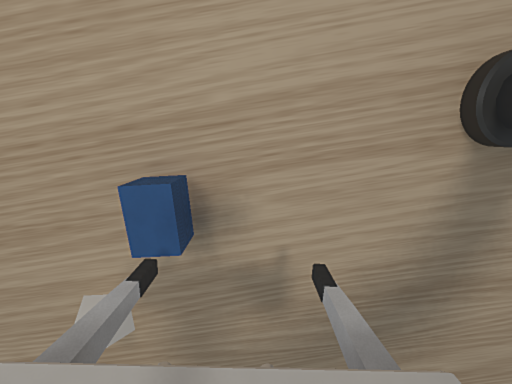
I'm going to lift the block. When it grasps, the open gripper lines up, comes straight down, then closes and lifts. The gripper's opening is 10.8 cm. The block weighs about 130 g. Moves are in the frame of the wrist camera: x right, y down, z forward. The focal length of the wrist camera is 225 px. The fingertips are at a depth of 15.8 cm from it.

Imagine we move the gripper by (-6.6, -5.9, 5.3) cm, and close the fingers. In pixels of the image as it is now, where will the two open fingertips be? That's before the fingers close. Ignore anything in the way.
(112, 184) and (228, 188)

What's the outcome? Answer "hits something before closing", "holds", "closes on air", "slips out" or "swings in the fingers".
holds
